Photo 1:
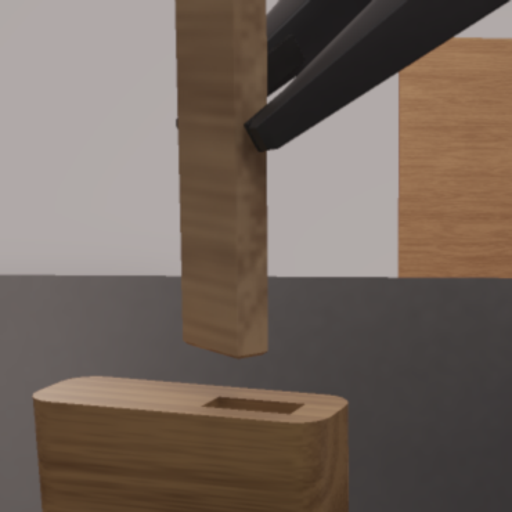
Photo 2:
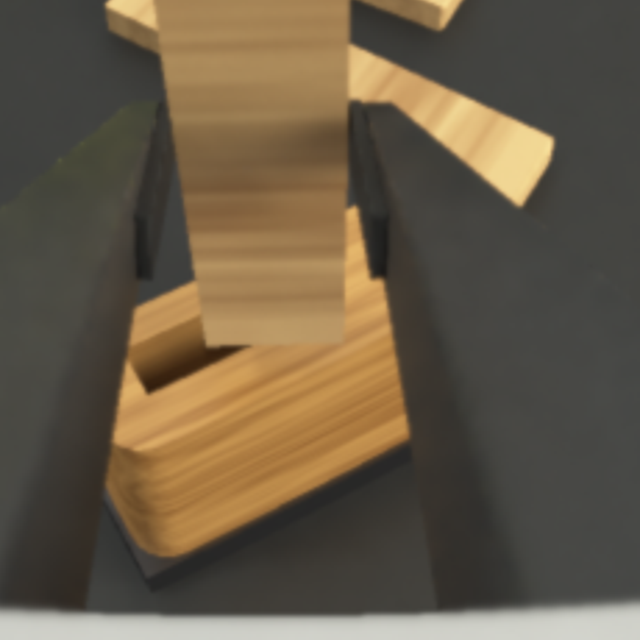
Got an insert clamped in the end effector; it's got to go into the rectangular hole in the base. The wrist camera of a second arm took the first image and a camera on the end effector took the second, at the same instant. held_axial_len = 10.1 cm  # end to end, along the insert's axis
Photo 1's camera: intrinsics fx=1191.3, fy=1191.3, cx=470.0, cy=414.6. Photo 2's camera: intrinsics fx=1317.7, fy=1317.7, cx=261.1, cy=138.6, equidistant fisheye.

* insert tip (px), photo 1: (224, 349)
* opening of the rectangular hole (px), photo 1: (253, 405)
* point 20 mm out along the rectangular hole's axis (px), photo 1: (250, 307)
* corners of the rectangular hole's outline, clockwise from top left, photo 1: (200, 406), (218, 396), (306, 403), (290, 414)
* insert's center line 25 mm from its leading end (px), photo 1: (223, 228)
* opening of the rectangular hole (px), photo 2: (194, 344)
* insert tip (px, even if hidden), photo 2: (275, 322)
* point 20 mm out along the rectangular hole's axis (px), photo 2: (184, 268)
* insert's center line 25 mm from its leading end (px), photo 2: (268, 219)
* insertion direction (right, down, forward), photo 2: [0.02, 0.63, 0.78]
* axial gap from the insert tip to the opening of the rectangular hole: 9.3 mm
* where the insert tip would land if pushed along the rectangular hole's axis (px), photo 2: (275, 355)
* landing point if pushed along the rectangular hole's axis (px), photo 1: (226, 393)
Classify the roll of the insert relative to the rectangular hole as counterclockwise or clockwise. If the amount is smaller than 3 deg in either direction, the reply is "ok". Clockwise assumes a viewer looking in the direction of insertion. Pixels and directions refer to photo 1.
clockwise
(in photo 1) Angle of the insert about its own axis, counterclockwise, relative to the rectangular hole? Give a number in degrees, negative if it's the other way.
-29
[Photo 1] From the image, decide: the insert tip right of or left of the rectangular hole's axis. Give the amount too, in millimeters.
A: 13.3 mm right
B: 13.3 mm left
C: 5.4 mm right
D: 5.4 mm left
D
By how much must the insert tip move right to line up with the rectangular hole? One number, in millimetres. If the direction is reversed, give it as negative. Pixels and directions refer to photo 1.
5.4
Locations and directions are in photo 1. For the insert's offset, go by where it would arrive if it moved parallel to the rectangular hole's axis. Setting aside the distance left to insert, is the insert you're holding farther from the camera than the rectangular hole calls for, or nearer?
Farther
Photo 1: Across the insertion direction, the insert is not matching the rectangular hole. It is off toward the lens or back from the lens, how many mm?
Back from the lens, 10.5 mm.
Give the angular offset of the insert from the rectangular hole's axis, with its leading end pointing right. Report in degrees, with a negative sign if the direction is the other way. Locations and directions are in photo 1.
-1
